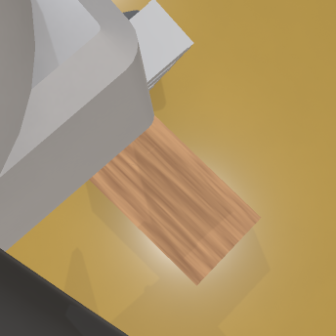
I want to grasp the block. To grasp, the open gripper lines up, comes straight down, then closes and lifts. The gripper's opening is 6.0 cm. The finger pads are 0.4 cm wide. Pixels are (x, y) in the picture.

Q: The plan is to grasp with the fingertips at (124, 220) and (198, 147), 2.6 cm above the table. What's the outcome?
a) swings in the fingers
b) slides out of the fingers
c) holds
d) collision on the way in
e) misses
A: c
